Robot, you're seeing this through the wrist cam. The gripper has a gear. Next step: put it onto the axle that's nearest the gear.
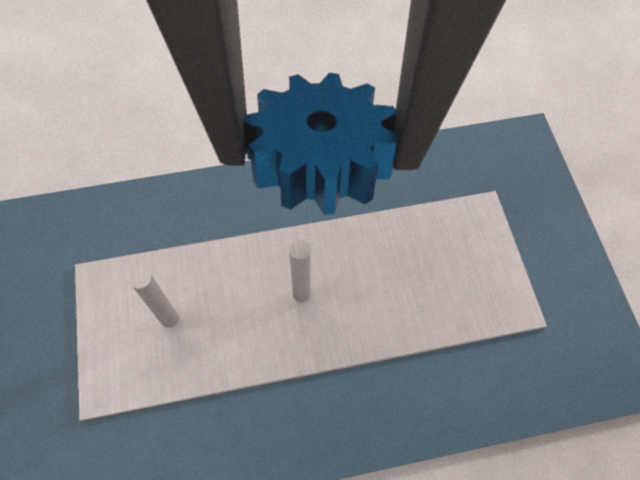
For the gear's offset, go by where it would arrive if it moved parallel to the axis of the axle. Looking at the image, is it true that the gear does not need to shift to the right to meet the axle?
Yes
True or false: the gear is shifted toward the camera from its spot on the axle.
False
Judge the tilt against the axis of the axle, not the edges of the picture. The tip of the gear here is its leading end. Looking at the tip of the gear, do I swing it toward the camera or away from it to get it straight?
Away
